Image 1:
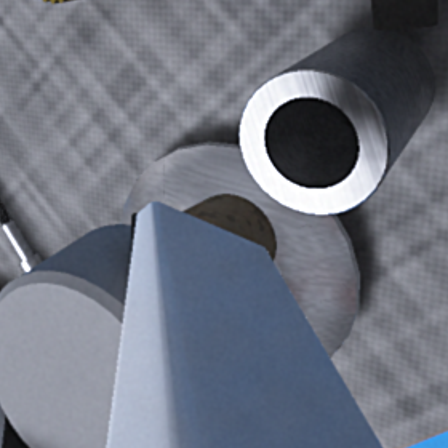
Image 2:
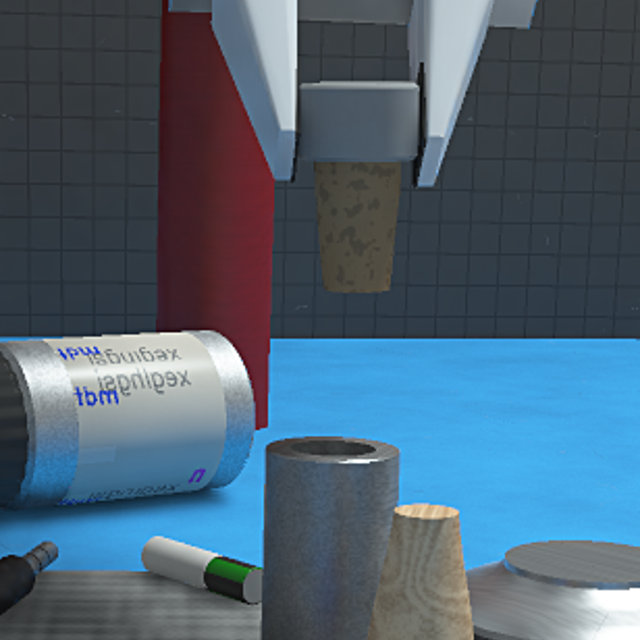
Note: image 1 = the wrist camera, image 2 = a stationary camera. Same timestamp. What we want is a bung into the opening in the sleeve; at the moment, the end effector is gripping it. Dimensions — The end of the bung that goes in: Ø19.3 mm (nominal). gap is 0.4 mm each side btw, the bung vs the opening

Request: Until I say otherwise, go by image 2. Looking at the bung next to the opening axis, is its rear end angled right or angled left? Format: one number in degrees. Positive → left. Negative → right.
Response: 1
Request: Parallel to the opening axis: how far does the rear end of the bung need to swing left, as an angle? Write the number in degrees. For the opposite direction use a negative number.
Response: -1
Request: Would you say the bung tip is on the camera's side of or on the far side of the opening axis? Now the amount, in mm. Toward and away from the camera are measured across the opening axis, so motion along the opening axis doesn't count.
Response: far side, 3.3 mm
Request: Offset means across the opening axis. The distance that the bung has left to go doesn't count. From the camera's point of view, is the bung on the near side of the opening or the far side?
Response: The far side.
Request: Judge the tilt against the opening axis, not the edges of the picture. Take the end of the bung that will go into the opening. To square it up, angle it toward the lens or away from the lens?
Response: Toward the lens
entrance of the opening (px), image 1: (309, 143)
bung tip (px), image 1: (232, 237)
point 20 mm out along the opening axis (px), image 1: (275, 176)
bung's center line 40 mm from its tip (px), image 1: (97, 362)
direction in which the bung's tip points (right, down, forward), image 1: [0.53, -0.23, 0.82]
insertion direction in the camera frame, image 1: [0.53, -0.26, 0.81]
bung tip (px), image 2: (356, 288)
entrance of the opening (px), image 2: (332, 448)
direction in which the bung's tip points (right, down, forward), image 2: [0.01, 0.96, 0.27]
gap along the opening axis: 36.5 mm
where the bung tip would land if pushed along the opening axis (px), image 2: (351, 446)
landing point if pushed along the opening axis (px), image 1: (303, 166)
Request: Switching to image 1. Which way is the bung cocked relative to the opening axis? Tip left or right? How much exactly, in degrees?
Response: 0 degrees
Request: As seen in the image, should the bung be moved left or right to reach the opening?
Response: Right
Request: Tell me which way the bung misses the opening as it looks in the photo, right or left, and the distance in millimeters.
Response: Left, 0.9 millimeters
